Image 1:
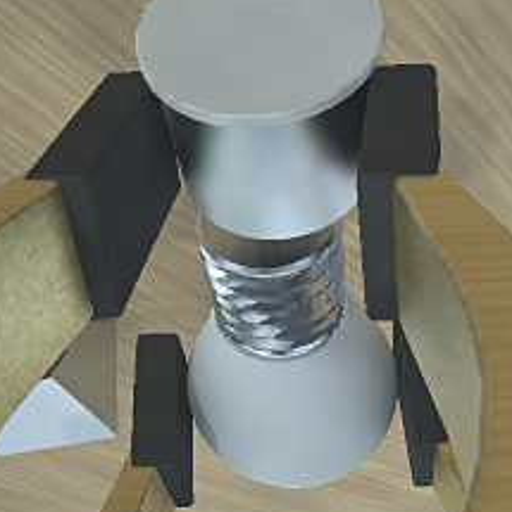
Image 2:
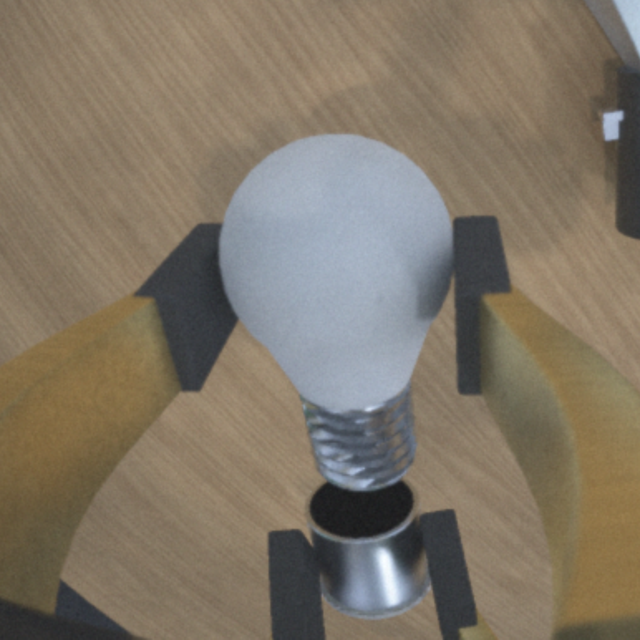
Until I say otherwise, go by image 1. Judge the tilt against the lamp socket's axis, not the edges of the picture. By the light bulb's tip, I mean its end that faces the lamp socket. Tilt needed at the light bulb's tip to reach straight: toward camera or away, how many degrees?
Toward, 8°
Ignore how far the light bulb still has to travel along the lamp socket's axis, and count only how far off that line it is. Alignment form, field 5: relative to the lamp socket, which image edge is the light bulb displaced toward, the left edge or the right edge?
Left edge
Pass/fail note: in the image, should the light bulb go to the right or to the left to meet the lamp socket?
To the right
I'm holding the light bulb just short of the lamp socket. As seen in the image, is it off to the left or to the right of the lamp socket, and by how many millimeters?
To the left, 3.1 mm
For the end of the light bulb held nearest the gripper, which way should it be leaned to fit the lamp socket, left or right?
right
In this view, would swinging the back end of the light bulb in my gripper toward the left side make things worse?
Yes
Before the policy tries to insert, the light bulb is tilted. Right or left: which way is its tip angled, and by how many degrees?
Right, 2 degrees
